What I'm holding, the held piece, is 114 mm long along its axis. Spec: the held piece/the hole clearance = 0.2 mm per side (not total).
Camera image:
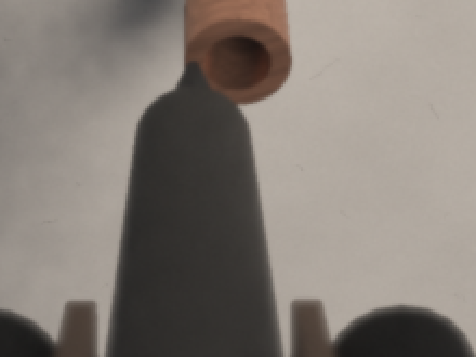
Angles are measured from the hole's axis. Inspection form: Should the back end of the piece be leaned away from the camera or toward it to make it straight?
The back end should be leaned 22° away from the camera.
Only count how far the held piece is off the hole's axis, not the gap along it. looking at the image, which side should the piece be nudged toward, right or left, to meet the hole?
right
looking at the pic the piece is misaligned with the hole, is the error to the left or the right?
to the left
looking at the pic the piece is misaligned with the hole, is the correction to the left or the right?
to the right
